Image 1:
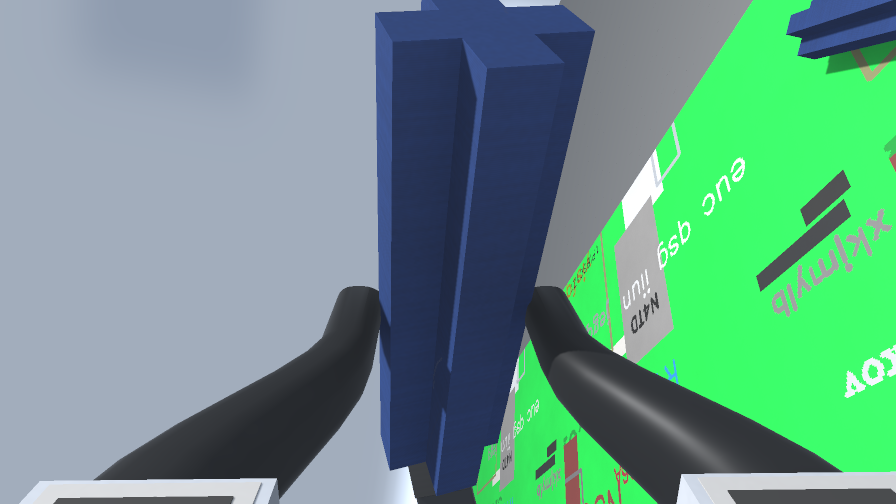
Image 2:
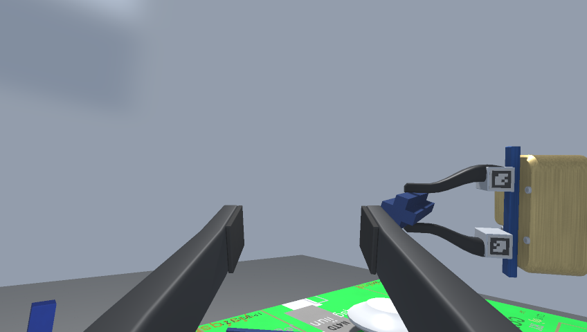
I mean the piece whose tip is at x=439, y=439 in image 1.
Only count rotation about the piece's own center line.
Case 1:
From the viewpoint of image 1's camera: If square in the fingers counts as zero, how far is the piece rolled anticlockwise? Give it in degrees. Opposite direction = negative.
16

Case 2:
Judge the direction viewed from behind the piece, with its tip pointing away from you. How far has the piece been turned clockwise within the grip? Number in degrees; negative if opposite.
-16

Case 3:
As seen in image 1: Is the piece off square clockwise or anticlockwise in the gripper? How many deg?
anticlockwise, 16 degrees
